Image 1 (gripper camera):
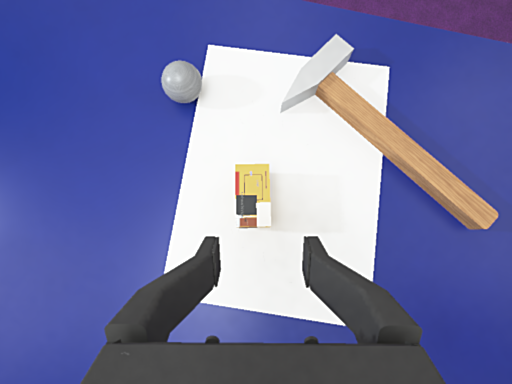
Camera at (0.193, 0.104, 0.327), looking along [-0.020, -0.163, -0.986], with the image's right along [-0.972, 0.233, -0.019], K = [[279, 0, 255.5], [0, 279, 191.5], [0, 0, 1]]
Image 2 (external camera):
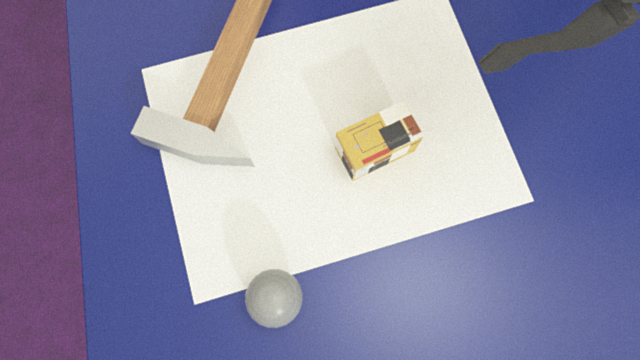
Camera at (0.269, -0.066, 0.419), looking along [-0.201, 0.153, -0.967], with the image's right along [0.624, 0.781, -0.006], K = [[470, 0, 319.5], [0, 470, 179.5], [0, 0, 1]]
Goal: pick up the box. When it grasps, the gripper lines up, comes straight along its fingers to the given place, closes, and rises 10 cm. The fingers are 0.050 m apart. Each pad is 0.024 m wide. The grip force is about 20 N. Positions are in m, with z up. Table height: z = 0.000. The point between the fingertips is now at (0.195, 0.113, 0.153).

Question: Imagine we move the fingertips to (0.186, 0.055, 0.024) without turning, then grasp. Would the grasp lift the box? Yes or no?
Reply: Yes

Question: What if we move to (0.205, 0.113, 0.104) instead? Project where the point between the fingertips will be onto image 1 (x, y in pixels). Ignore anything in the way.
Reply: (248, 252)

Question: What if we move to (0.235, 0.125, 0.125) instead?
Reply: (209, 281)

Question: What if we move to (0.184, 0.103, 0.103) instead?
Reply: (271, 234)

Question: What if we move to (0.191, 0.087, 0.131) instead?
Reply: (258, 213)

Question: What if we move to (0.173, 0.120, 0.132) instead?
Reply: (295, 254)

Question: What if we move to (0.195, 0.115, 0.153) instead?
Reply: (262, 256)

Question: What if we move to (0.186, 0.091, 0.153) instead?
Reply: (266, 214)

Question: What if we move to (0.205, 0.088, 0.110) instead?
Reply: (241, 221)
